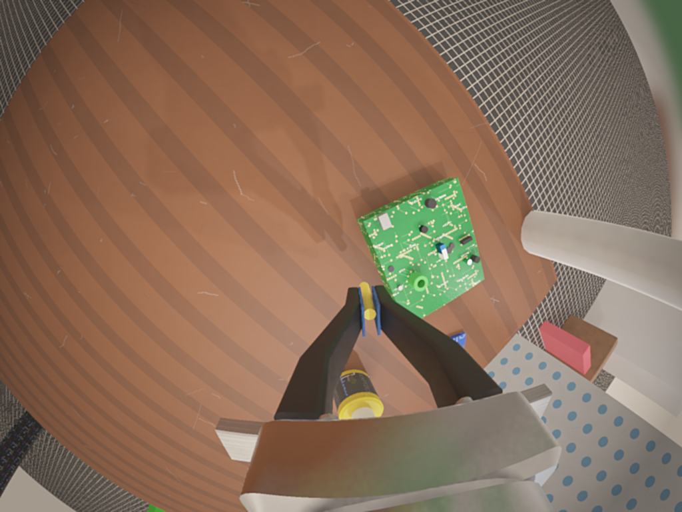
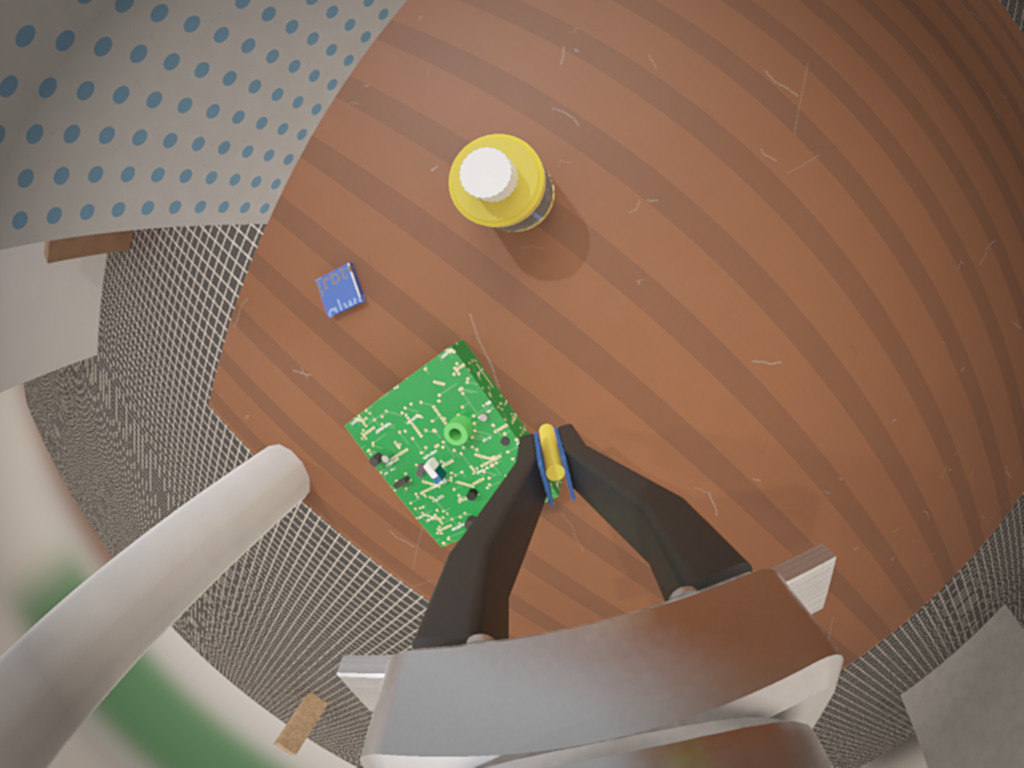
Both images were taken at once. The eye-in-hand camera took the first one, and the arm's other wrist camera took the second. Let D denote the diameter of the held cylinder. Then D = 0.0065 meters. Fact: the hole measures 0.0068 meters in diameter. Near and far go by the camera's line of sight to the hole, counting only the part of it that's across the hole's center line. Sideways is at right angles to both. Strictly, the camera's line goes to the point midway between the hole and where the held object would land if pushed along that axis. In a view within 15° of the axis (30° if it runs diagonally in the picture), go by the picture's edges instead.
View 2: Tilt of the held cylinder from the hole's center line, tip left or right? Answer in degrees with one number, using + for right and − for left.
-9

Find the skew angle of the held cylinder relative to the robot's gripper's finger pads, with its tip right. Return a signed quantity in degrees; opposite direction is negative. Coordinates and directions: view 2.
0

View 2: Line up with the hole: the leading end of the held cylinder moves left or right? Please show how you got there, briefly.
Tip at (546, 430), hole at (455, 434)
Gap along the axis ≈ 0.8 mm
Pushed straight in, it lands at (546, 430)
Its miss has a component of 77.9 px right
Scale that way ≈ 2.15 px/mm
Offset = 77.9 / 2.15 = 36.2 mm
=> left

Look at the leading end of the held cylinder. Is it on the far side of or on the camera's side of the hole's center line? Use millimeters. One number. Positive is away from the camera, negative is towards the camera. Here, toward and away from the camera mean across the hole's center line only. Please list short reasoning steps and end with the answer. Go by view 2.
View 2: tip at (546, 430), hole at (455, 434)
View 1: tip at (363, 286), hole at (421, 283)
Let g be the gap along the axis, d the offset away from view 2's camera, and s the offset to the right in view 2
s ≈ 36.3 mm
In view 2 it looks -26.6 mm out along the axis: 0.53 g + 0.83 d - 0.15 s = -26.6
In view 1 it looks 23.0 mm across the axis (down is positive): -1.0 d - 0.08 s = 23.0
Solving: g = 0.7 mm, d = -25.9 mm
=> -25.9

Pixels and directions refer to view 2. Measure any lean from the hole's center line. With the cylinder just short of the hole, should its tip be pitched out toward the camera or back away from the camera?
Out toward the camera

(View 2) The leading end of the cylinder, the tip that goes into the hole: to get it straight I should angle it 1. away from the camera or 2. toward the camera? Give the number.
2
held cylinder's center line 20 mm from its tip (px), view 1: (366, 298)
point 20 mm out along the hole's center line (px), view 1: (435, 292)
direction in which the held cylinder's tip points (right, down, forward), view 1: [0.00, -0.25, 0.97]
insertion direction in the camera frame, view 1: [-0.21, -0.22, 0.95]
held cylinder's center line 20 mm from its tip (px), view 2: (550, 448)
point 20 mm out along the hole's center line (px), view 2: (440, 453)
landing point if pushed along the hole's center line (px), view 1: (363, 286)

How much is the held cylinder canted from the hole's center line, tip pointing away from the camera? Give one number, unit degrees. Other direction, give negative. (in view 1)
+8
